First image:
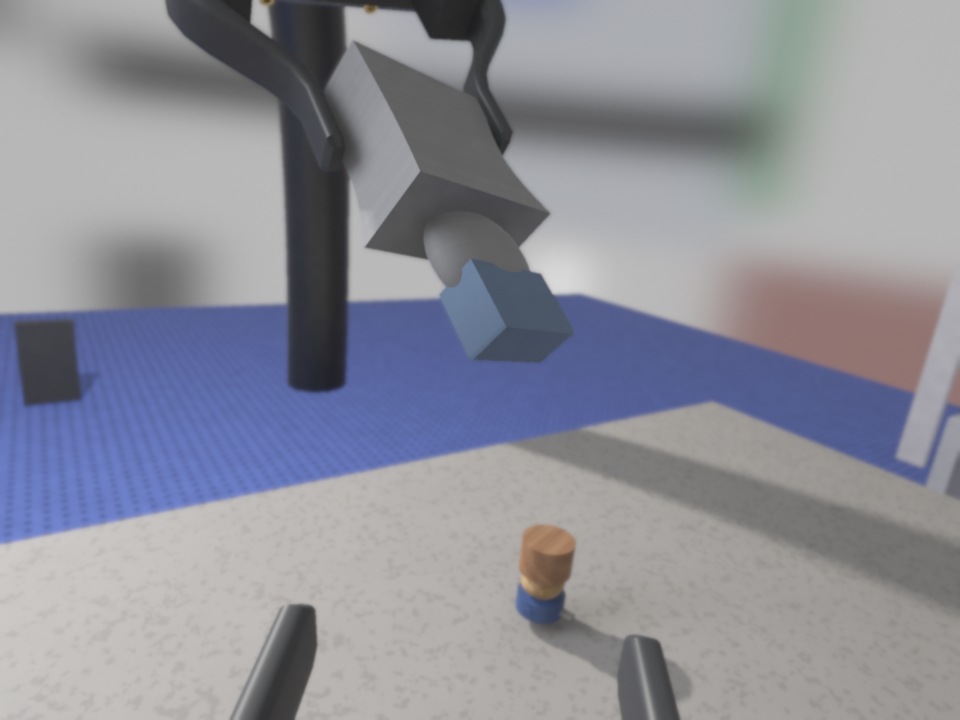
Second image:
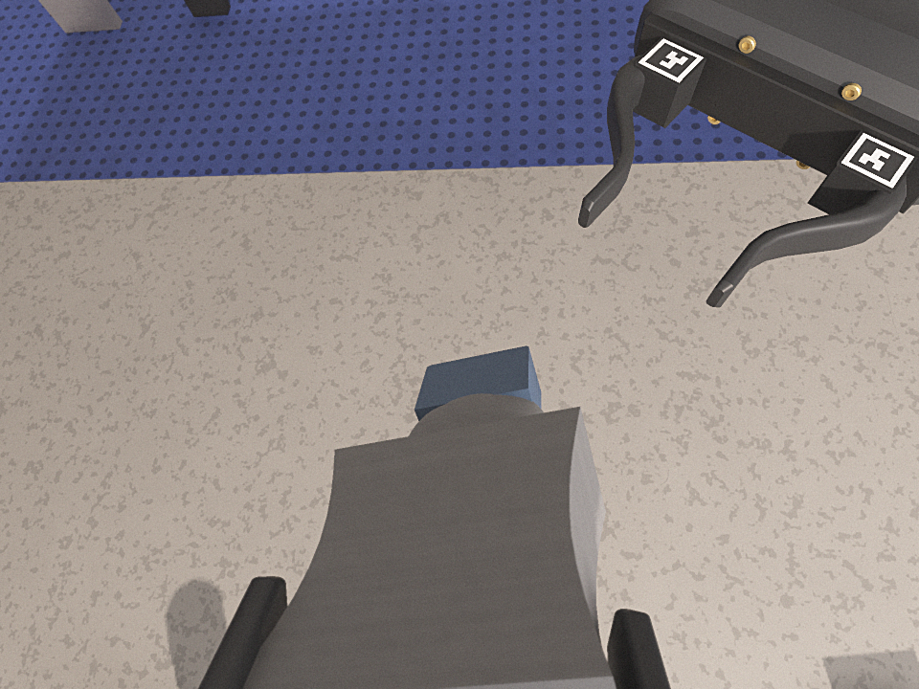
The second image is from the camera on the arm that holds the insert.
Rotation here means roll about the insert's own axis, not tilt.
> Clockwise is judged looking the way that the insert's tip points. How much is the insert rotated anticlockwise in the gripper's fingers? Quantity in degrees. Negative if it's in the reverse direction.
20
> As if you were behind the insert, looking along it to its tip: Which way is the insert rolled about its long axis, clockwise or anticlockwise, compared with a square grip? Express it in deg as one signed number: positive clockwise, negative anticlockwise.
-20
